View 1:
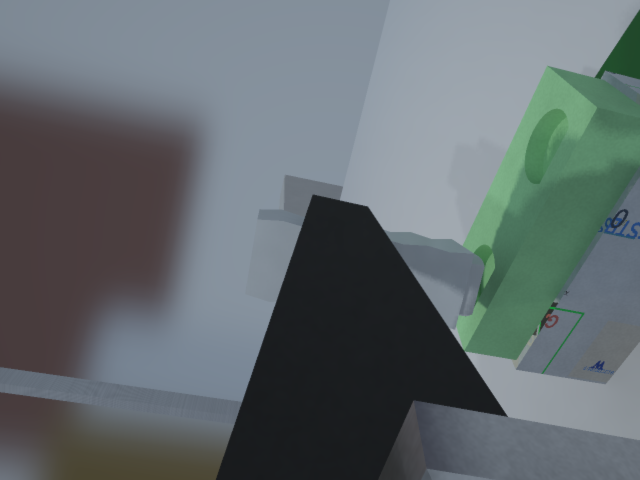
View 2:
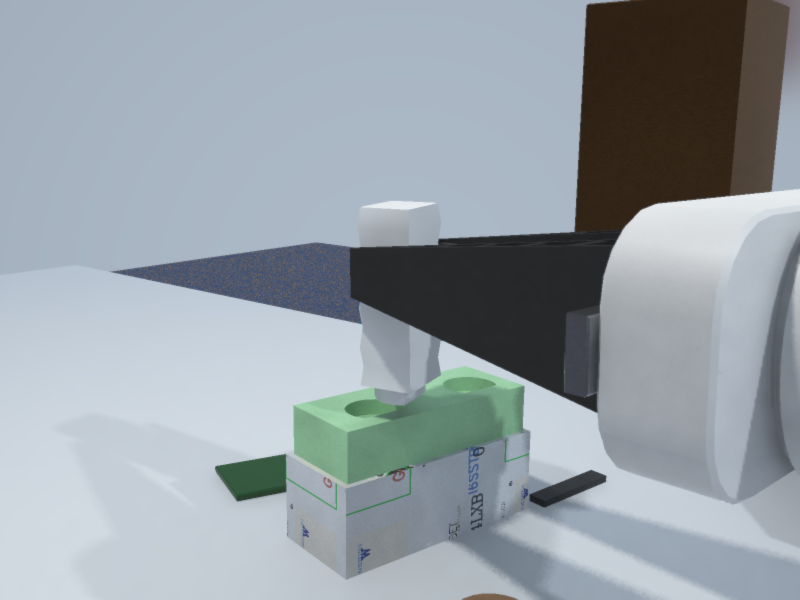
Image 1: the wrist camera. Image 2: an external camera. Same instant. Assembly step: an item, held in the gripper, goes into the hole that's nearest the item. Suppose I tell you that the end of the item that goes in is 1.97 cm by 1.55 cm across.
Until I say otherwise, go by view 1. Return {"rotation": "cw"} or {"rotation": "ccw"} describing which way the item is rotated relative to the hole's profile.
{"rotation": "ccw"}
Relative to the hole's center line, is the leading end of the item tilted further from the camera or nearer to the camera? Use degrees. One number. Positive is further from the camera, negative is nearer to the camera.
-1
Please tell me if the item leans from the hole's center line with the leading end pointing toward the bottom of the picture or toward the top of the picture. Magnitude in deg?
1° up
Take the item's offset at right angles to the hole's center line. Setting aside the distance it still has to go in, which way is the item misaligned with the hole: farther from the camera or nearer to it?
Nearer
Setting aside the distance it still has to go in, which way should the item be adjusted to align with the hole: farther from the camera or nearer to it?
Farther
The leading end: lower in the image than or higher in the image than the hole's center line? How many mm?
3.4 mm lower
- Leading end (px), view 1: [472, 285]
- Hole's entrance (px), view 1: [479, 276]
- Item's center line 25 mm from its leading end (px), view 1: [395, 273]
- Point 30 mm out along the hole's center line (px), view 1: [394, 260]
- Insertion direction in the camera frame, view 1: [0.97, 0.18, 0.14]
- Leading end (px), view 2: [401, 396]
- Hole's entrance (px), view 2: [374, 408]
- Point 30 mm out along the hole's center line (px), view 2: [374, 330]
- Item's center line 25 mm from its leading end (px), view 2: [401, 329]
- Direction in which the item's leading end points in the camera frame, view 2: [0.01, 0.98, 0.22]
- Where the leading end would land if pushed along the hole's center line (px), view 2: [401, 414]
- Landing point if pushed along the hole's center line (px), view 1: [492, 289]
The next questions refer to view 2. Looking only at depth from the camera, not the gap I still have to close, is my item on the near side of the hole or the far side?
It's on the near side.
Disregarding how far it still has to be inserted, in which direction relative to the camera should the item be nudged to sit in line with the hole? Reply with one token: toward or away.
away
